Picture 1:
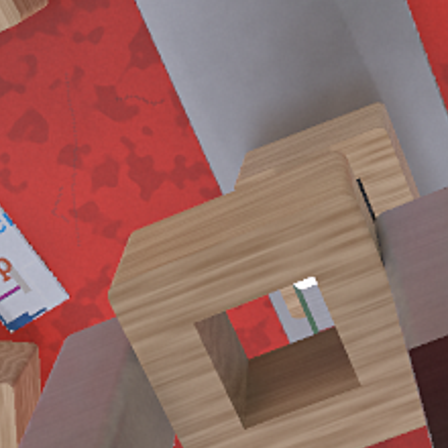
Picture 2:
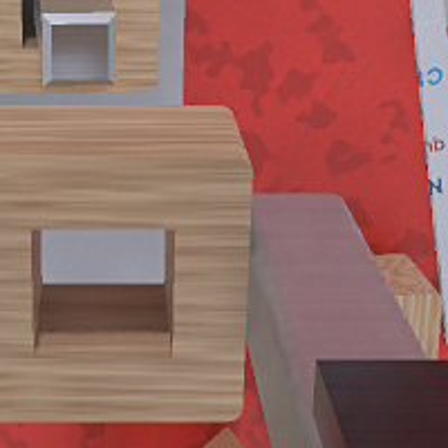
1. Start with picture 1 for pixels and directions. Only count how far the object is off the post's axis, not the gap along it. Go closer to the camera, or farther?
Farther.
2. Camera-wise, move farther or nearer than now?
Farther
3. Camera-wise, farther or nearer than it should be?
Nearer
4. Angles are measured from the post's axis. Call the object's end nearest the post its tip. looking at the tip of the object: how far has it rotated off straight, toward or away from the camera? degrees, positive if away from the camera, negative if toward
+2°
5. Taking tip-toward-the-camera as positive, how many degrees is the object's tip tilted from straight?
-2 degrees
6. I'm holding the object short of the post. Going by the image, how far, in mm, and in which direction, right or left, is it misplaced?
9 mm, left
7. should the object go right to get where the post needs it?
yes
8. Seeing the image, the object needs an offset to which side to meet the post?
The right
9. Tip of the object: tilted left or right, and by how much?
Left by 4°
